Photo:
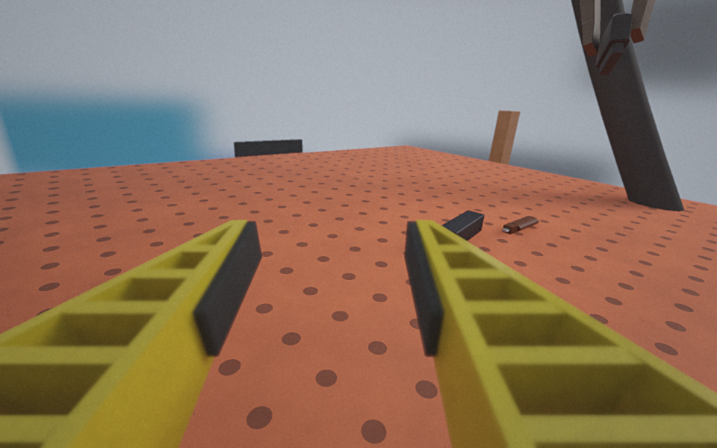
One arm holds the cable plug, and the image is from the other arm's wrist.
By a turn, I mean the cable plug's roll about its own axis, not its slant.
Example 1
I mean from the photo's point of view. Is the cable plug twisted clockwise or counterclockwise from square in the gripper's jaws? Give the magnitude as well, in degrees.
28° clockwise
